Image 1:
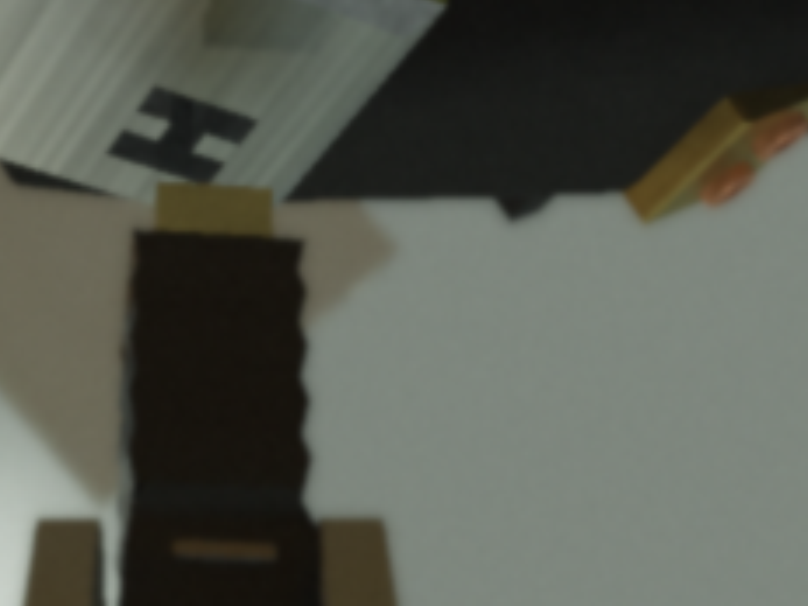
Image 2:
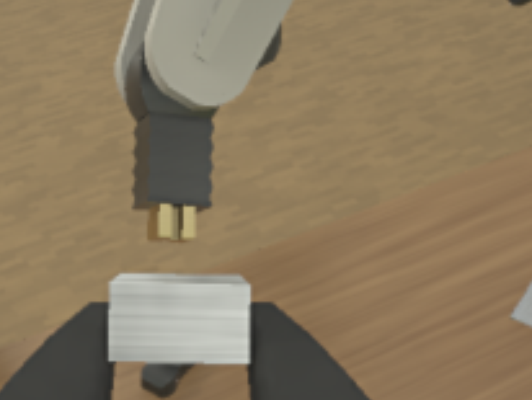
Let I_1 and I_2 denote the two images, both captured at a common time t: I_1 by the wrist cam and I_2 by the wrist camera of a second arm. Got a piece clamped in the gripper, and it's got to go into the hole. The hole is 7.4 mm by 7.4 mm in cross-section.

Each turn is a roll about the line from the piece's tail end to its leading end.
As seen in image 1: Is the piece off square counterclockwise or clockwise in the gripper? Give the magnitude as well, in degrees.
Clockwise, 5.3 degrees
